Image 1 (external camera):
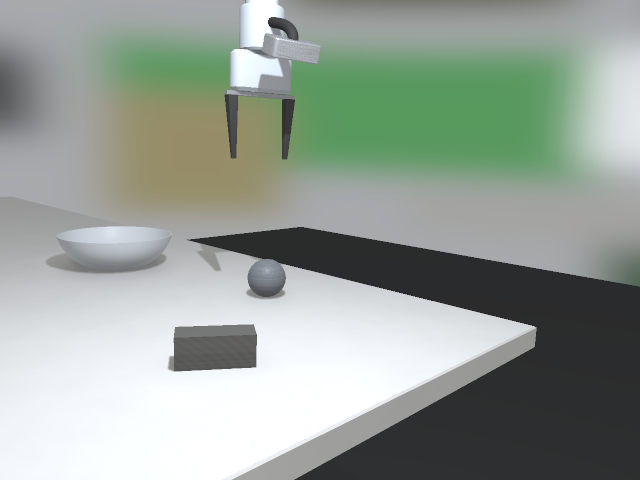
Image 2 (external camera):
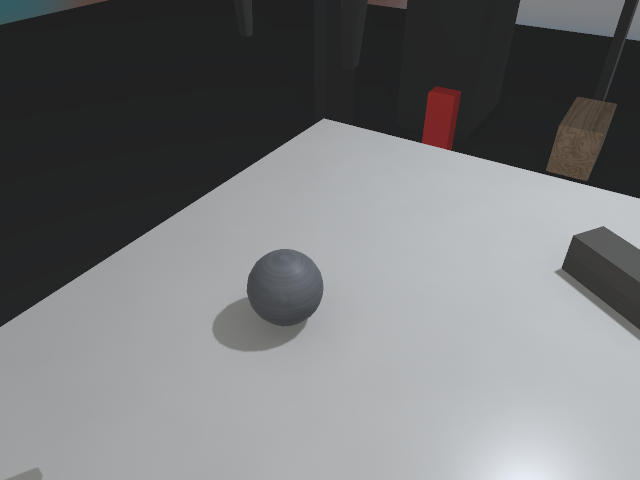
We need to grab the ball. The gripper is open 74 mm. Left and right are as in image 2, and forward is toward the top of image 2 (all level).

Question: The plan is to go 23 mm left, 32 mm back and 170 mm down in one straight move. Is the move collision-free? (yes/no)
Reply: yes
